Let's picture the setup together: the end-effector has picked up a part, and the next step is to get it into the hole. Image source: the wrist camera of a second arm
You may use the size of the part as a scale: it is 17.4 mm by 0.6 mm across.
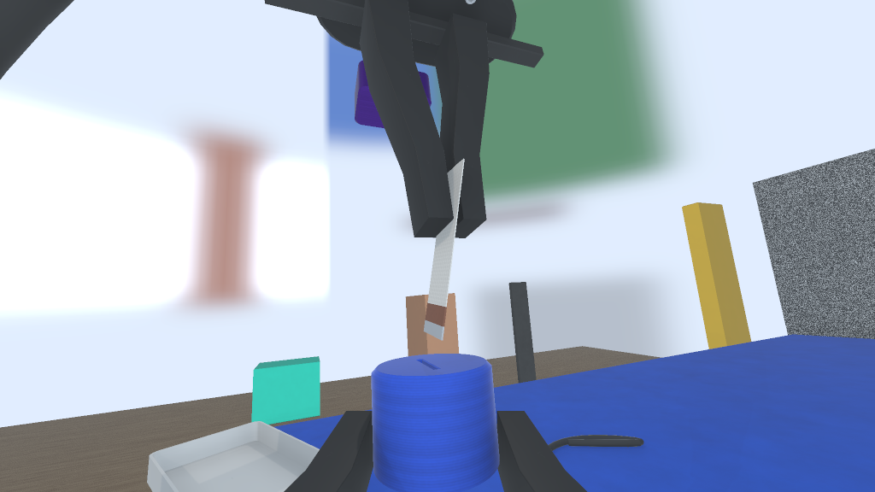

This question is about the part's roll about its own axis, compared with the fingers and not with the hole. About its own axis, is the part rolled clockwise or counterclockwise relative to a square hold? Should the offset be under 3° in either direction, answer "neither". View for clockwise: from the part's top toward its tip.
neither
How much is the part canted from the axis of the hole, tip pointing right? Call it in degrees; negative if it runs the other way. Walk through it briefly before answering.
Tip at (432, 335)
50 mm back along its center line: (450, 189)
If it were straight, that would be at (424, 190)
The difference has a component of 26.2 px right
At about 2.83 px/mm, that's 26.2 / 2.83 = 9.3 mm
Its top leans asin(9.3 / 50) = 11° that way, so its tip points left
=> -11
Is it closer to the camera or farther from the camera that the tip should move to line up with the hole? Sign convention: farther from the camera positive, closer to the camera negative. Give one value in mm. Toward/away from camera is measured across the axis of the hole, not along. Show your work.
Tip at (432, 335), hole at (427, 363)
Gap along the axis ≈ 8.6 mm
Pushed straight in, it lands at (434, 362)
Its miss has a component of 0.5 px farther from the camera
Scale that way ≈ 0.6 px/mm
Offset = 0.5 / 0.6 = 0.8 mm
=> -0.8
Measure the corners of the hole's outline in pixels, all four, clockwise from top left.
(417, 359), (421, 359), (439, 368), (434, 369)
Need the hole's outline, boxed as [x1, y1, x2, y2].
[417, 359, 439, 369]
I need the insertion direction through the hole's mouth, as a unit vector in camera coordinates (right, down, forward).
[0.06, 0.98, -0.17]
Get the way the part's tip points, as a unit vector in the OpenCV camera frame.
[-0.13, 0.98, -0.15]
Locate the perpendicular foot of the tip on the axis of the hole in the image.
(426, 336)
